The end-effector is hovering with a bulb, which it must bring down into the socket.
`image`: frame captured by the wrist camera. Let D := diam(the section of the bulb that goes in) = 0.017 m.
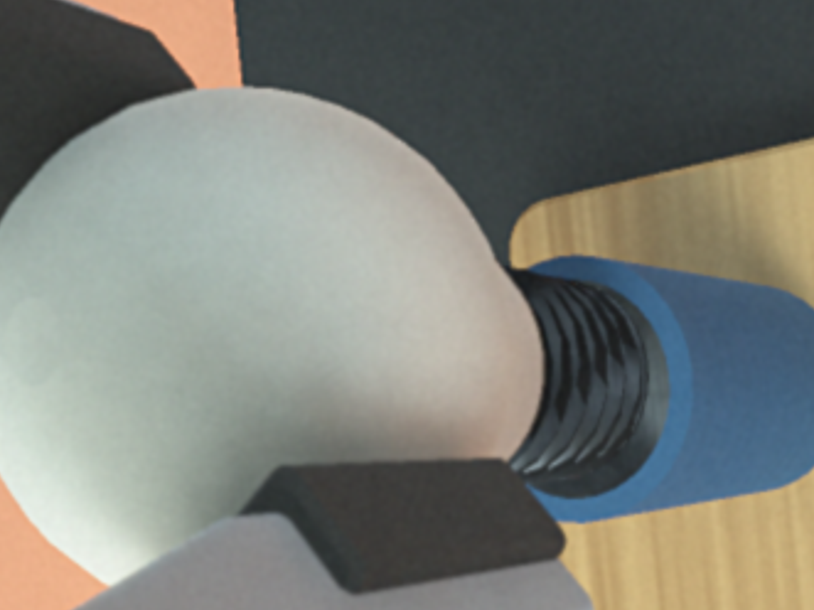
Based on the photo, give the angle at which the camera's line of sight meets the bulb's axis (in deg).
31 degrees
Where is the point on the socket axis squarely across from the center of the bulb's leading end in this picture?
[568, 389]
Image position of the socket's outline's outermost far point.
[479, 389]
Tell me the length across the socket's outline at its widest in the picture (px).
220 px
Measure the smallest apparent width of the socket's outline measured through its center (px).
189 px
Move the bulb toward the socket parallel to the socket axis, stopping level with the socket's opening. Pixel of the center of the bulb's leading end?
[567, 380]
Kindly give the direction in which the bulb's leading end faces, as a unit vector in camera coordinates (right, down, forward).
[0.52, -0.01, 0.85]
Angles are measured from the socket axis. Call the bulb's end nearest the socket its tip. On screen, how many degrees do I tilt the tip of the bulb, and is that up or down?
2°, up
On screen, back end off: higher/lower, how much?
Higher, 2°
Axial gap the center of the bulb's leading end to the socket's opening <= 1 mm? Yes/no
yes
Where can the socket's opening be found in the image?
[570, 389]
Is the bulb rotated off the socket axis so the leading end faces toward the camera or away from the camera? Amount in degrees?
toward, 1 degree
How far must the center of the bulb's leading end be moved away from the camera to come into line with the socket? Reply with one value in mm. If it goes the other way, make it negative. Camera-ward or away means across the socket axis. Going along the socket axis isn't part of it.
-0.4
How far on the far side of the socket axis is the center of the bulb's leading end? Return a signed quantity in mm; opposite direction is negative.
0.4
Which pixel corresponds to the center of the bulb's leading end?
[564, 380]
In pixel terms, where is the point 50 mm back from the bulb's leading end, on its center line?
[66, 344]
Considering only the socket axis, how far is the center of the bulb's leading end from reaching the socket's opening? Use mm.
0.4 mm
